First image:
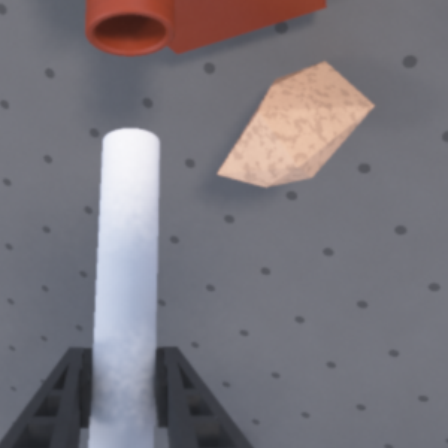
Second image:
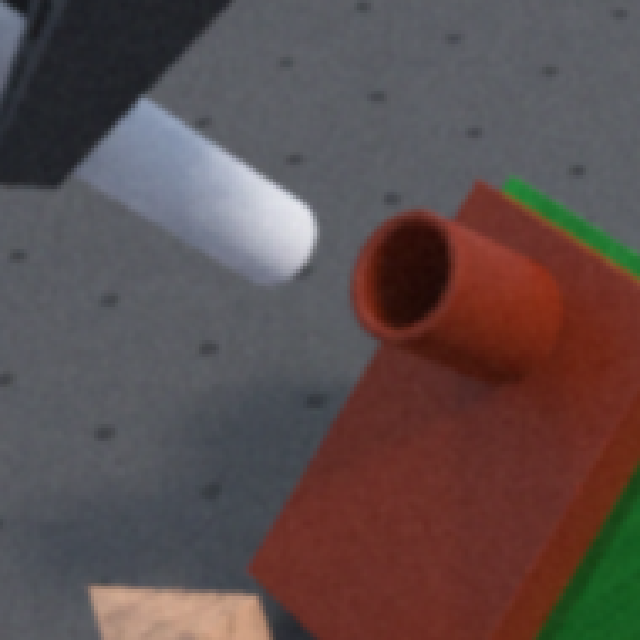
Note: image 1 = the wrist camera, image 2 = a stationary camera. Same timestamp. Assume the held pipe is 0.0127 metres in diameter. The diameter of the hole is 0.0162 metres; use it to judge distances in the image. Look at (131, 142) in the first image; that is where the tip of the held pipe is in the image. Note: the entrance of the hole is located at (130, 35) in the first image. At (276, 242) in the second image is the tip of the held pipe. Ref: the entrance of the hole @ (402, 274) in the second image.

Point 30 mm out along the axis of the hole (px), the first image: (129, 162)
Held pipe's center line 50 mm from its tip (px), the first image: (124, 364)
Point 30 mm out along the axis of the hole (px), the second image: (267, 214)
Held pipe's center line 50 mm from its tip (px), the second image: (38, 91)
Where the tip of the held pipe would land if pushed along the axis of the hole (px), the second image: (384, 288)
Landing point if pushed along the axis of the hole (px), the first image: (131, 43)
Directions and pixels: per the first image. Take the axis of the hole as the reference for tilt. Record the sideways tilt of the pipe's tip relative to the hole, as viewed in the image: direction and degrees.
Right, 2°
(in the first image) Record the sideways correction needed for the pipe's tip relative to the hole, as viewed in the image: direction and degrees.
Left, 2°
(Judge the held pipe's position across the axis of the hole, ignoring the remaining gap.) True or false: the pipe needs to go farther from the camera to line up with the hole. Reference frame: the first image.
False
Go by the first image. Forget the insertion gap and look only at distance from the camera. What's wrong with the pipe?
Too far from the camera.
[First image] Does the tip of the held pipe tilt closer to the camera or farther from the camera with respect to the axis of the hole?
Farther
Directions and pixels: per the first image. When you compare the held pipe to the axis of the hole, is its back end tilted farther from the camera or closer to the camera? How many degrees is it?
Closer, 7 deg
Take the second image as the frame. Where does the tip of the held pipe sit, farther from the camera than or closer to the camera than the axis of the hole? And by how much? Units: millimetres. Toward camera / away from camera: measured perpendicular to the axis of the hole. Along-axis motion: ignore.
Farther, 2.3 mm
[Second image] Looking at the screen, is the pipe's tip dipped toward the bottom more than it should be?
Yes
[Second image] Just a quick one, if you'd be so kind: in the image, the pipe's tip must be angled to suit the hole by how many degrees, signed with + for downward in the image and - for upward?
-6°
